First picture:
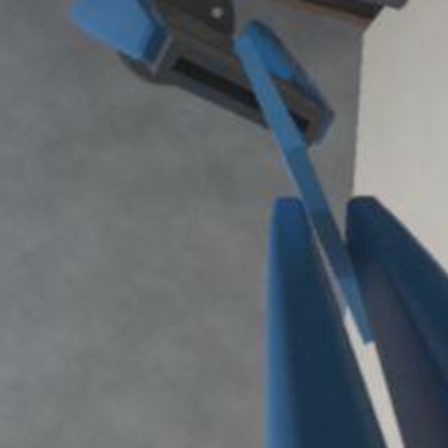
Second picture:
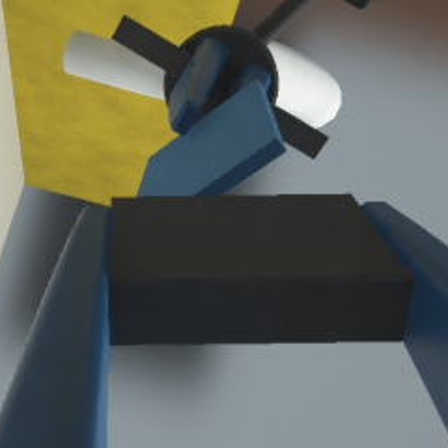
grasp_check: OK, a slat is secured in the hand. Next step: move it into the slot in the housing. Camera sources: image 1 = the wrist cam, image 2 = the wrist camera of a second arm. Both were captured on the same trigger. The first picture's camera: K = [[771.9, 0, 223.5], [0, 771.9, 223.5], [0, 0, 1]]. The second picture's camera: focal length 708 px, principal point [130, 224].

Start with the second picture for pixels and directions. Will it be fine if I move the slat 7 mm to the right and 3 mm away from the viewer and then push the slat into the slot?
Not yet. Swing the slat's back end 5° to the left and 8° toward the viewer, pivoting on its leading end. Roll it 38° anticlockwise, as seen from its back end. Then make that move, and push it straight in.

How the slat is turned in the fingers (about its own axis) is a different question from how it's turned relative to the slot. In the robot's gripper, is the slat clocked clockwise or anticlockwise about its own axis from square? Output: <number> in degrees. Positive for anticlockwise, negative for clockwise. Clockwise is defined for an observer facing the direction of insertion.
23
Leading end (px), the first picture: [271, 111]
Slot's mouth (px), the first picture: [244, 96]
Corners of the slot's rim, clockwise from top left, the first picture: [178, 54], [312, 121], [305, 133], [171, 69]
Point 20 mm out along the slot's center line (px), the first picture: [261, 112]
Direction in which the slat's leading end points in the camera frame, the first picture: [-0.09, -0.44, 0.89]
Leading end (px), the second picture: [200, 200]
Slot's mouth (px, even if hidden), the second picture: [230, 218]
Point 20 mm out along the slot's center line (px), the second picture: [220, 188]
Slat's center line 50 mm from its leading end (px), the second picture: [203, 154]
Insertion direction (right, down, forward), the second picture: [0.01, 0.45, -0.89]
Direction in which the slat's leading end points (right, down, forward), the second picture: [-0.11, 0.35, -0.93]
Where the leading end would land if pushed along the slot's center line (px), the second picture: [203, 217]
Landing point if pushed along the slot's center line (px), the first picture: [262, 102]
